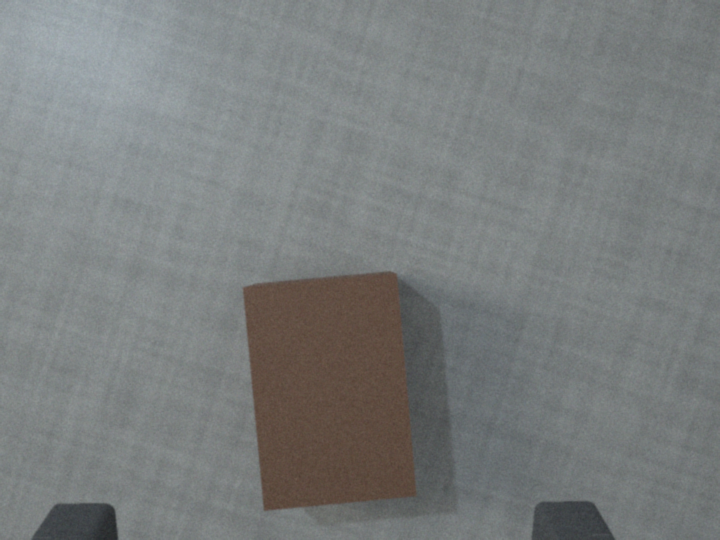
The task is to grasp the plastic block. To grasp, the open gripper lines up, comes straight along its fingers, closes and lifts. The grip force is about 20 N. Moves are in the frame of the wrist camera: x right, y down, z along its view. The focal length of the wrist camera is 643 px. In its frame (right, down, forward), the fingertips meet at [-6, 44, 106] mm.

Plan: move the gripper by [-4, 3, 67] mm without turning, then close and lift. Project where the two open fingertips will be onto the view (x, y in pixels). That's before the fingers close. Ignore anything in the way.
[196, 444] and [449, 443]

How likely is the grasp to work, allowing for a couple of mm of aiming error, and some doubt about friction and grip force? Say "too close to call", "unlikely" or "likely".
likely
